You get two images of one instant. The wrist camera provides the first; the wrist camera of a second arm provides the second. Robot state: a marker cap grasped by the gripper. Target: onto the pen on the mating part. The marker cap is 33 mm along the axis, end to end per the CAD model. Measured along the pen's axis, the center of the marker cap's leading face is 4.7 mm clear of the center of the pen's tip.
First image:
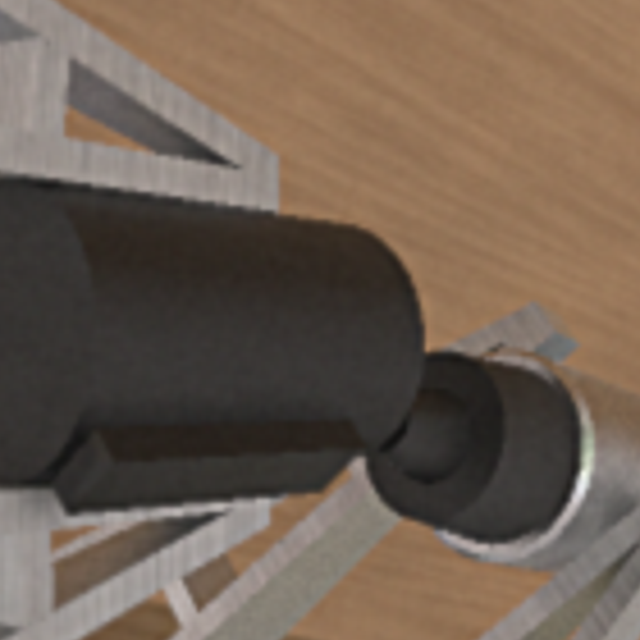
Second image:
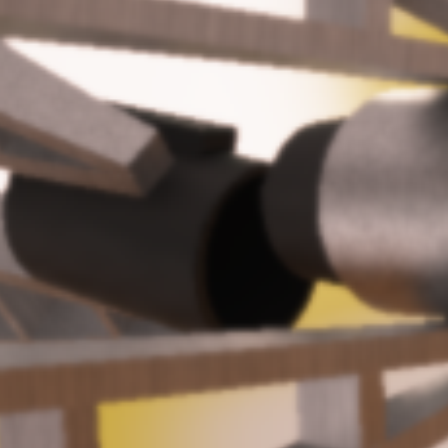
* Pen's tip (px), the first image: [384, 421]
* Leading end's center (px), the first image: [331, 342]
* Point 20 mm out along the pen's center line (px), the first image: [210, 369]
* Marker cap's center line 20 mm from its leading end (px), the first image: [143, 336]
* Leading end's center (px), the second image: [263, 257]
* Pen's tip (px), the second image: [279, 199]
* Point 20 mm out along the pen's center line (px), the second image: [164, 196]
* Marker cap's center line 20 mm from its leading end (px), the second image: [135, 222]
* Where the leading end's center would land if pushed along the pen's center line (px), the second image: [293, 259]
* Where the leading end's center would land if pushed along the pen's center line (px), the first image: [368, 355]

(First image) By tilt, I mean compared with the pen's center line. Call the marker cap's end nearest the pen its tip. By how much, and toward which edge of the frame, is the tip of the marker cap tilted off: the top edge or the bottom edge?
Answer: 11° toward the top edge

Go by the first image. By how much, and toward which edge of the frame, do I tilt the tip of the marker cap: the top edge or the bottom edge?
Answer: 11° toward the bottom edge

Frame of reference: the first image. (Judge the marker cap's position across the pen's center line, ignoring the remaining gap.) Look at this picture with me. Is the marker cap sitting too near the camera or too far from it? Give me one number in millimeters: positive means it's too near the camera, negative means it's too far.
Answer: -3.6 mm

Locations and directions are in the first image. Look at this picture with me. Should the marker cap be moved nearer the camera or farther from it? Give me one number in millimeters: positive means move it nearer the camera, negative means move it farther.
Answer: +3.6 mm
